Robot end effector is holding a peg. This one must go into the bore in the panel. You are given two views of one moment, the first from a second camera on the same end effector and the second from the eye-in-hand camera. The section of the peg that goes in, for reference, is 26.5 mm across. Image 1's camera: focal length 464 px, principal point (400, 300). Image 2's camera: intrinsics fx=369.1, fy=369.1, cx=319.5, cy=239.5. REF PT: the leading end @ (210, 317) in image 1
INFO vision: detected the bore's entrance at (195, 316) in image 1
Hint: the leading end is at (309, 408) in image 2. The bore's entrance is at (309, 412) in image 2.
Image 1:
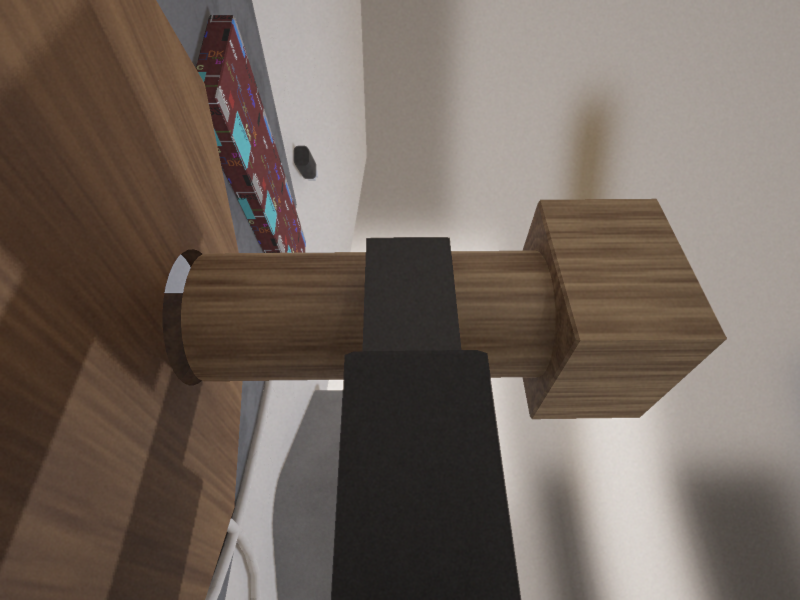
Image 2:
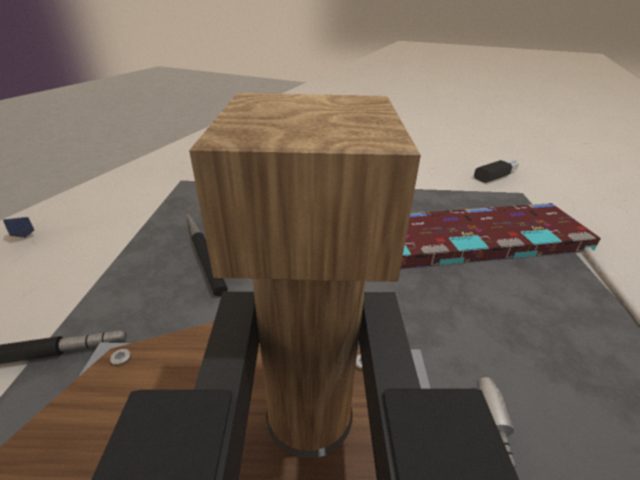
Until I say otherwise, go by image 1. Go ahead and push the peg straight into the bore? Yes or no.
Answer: Yes. It's lined up and straight, so push it straight in.

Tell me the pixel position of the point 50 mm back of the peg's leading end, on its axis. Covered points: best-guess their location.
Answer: (449, 314)

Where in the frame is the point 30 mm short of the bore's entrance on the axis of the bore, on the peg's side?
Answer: (340, 315)

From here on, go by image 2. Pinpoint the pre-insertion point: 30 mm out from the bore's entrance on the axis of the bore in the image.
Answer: (309, 352)

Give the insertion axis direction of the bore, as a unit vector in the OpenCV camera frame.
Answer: [-0.02, 0.82, 0.57]

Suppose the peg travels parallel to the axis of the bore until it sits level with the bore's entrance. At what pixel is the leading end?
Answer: (309, 413)

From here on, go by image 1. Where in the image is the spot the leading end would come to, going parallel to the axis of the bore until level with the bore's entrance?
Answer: (195, 317)
